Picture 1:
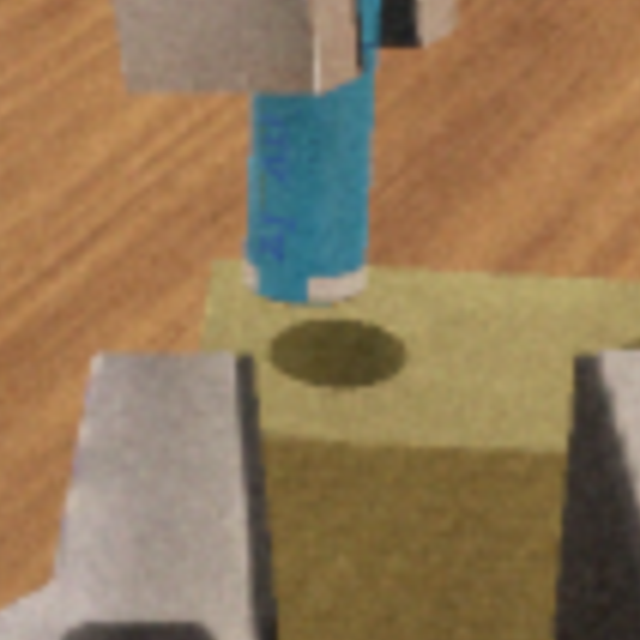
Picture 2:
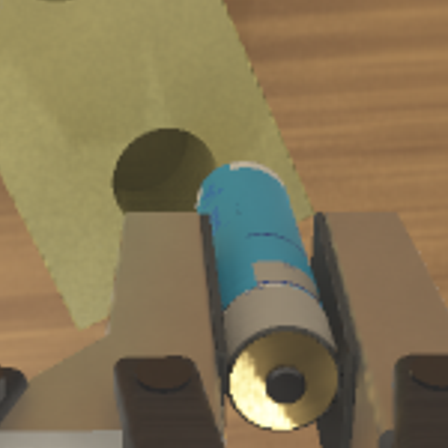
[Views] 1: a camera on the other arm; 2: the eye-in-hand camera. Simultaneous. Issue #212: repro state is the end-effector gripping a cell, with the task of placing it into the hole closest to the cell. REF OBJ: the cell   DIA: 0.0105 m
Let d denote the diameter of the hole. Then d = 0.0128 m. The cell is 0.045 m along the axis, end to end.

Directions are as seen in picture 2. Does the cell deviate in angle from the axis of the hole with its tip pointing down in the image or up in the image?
up
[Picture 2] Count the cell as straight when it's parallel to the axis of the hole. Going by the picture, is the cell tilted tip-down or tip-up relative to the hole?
tip-up
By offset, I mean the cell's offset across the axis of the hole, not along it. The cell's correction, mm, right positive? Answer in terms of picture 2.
-6.9 mm
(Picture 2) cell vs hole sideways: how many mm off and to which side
6.9 mm, right
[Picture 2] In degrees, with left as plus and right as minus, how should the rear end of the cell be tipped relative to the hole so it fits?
-9°
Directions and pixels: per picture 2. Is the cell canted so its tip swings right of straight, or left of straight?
Right
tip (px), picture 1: [304, 288]
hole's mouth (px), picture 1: [337, 352]
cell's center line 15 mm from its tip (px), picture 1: [311, 122]
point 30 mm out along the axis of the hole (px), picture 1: [352, 48]
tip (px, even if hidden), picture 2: [241, 203]
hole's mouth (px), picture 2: [165, 180]
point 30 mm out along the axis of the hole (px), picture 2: [225, 260]
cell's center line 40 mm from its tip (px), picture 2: [279, 360]
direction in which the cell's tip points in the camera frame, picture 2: [-0.05, -0.34, 0.94]
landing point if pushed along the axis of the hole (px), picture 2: [222, 180]
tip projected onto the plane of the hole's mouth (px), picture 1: [300, 384]
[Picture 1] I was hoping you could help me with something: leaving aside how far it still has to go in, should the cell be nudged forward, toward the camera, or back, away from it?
back
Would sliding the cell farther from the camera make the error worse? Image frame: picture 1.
No
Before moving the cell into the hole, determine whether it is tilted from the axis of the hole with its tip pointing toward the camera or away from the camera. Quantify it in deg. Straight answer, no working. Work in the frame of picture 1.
toward, 10°
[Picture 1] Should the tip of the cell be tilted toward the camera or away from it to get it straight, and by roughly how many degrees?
Away from the camera, 10°
